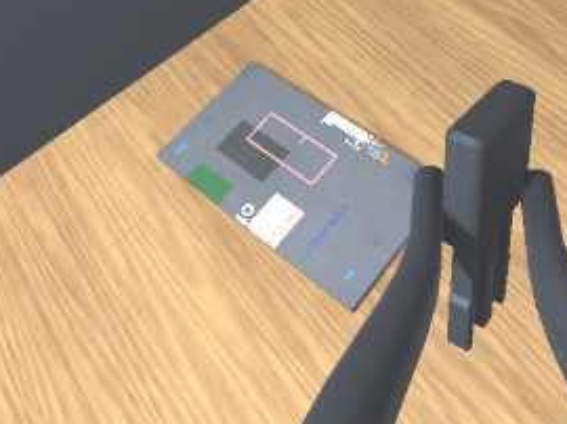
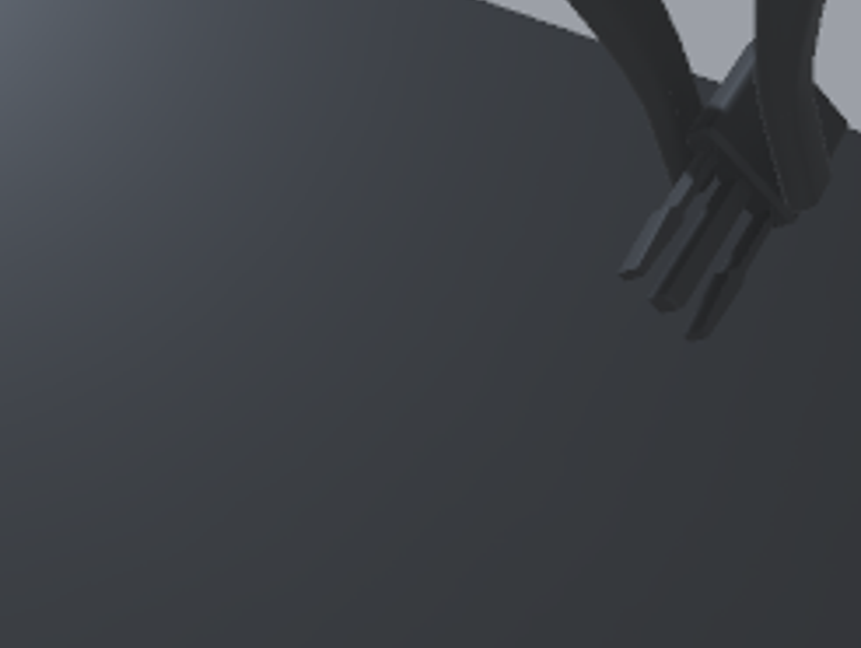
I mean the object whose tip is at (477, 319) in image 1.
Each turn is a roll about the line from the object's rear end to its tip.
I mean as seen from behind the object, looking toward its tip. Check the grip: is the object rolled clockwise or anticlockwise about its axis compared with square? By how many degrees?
30.8 degrees clockwise

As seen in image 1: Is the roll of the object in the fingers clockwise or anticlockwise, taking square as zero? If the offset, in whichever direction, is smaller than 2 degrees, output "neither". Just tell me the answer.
Clockwise

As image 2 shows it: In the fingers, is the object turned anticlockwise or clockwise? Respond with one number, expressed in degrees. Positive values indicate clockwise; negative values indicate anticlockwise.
-30.8

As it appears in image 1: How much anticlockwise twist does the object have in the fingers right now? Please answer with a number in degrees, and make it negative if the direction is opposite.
-30.8
